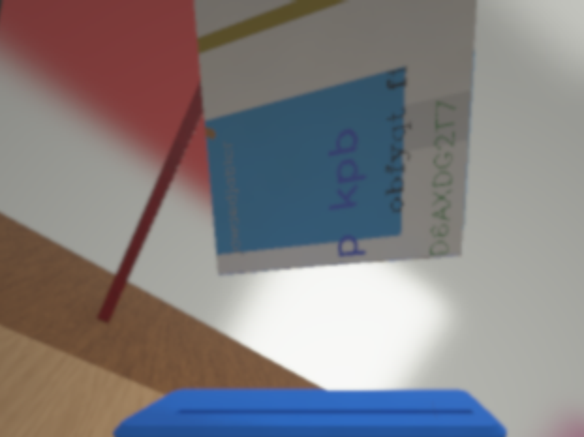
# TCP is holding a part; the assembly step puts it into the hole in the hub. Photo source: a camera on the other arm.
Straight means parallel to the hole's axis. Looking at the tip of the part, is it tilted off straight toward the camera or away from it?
Toward
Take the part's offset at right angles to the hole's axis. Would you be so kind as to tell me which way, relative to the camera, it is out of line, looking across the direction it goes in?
Away from the camera
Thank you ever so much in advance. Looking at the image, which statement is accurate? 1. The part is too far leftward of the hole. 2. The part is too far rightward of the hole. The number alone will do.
2
